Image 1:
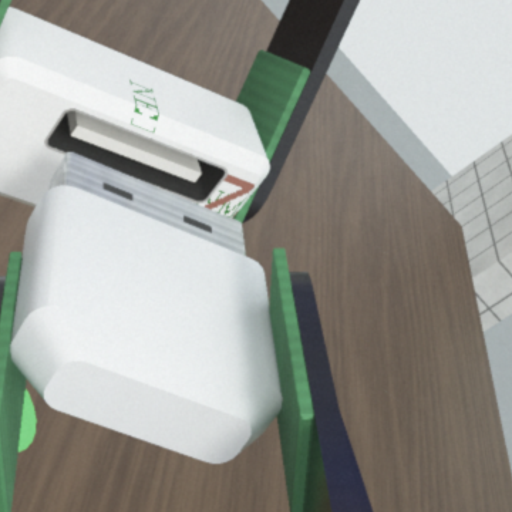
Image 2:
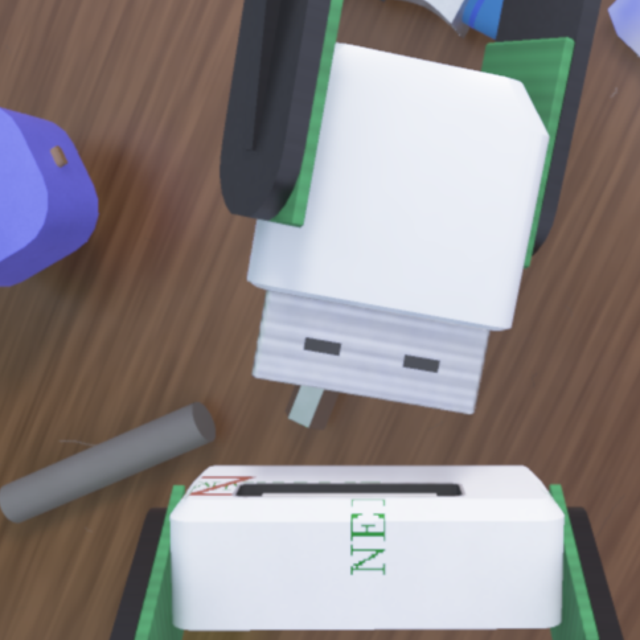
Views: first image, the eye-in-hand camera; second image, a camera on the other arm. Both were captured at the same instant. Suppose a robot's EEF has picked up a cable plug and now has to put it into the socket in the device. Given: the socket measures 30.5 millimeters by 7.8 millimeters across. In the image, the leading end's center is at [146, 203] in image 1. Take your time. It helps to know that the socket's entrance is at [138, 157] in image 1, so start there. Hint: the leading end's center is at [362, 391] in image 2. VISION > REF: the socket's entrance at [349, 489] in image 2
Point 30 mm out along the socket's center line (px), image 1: [170, 289]
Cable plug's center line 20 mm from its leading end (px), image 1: [147, 288]
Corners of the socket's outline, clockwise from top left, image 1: [68, 108], [227, 170], [202, 203], [44, 144]
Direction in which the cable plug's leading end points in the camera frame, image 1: [-0.03, -0.52, 0.85]
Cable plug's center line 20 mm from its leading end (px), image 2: [390, 244]
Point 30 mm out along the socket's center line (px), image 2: [349, 270]
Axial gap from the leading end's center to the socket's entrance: 0.014 m
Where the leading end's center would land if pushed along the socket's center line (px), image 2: [362, 492]
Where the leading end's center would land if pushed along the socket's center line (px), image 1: [133, 148]
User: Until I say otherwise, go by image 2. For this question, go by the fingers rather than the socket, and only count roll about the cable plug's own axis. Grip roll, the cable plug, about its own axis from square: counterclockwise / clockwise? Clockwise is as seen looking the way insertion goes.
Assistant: Clockwise
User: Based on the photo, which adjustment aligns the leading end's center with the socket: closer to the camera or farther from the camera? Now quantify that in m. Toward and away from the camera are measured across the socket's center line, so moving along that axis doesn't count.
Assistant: 0.001 m farther
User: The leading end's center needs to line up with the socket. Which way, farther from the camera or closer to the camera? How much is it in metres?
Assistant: 0.001 m farther
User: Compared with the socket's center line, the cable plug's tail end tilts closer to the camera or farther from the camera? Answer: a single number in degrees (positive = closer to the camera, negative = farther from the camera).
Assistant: 1
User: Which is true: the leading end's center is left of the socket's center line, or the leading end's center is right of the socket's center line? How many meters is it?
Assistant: 0.002 m right
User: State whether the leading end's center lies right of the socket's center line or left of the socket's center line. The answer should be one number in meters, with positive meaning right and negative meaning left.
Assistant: 0.002
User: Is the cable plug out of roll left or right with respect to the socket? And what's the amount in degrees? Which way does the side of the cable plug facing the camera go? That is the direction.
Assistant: 4° right
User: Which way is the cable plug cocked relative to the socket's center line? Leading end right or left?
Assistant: Left
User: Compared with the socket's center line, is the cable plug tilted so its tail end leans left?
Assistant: No
